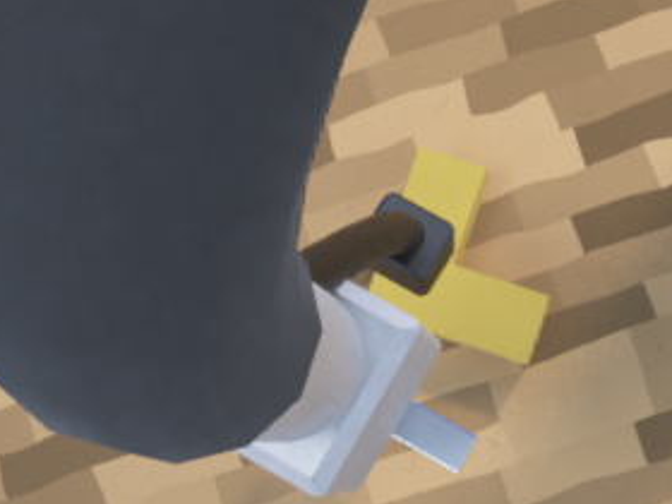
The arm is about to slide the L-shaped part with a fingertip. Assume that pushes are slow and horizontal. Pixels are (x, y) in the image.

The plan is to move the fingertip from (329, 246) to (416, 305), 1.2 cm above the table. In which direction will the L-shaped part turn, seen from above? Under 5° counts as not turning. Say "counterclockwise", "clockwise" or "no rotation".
counterclockwise
